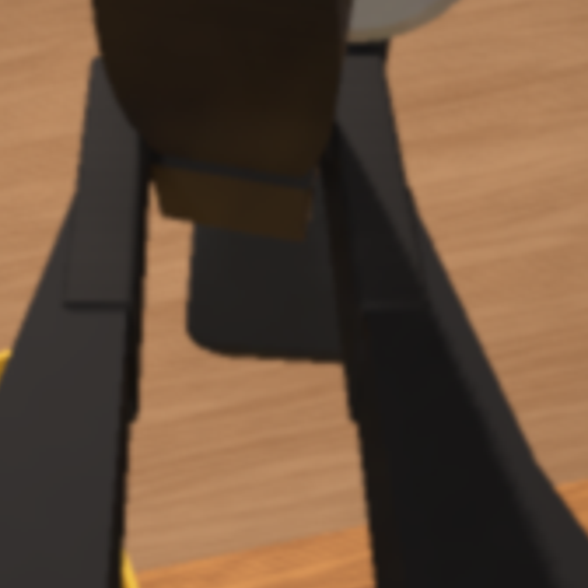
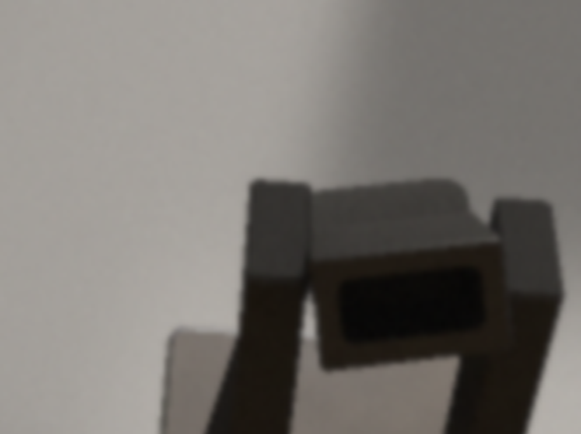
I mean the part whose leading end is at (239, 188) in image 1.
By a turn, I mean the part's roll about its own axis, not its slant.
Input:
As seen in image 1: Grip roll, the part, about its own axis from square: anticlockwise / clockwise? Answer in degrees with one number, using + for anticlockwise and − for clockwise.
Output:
-11

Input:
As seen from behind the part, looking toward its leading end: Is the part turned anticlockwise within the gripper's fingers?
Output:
no

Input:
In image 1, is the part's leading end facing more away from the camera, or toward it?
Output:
away

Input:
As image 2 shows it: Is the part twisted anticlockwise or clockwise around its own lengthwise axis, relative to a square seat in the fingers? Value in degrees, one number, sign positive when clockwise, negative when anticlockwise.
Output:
-11

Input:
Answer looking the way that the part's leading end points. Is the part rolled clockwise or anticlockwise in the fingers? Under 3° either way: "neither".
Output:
clockwise
